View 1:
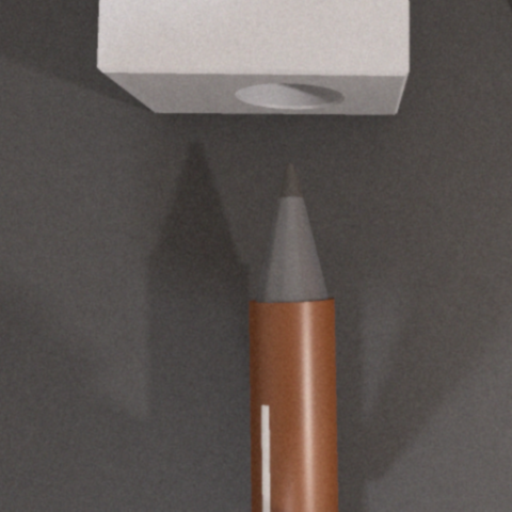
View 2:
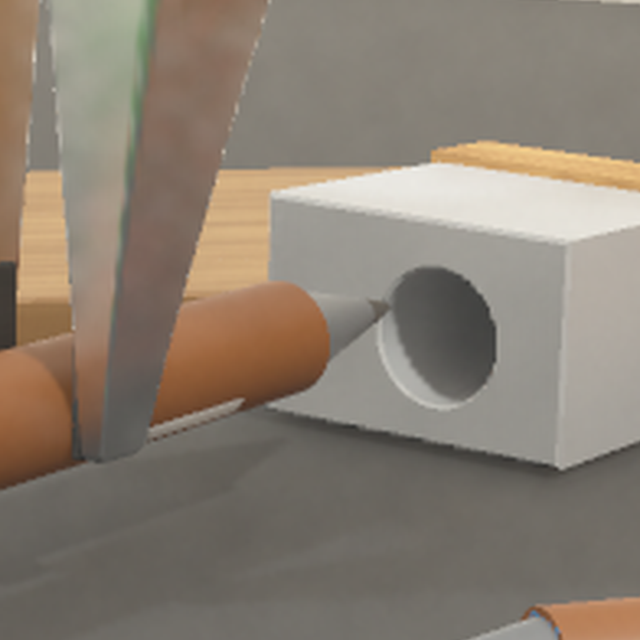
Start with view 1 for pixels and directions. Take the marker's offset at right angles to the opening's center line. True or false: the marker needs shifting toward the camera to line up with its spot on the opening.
False
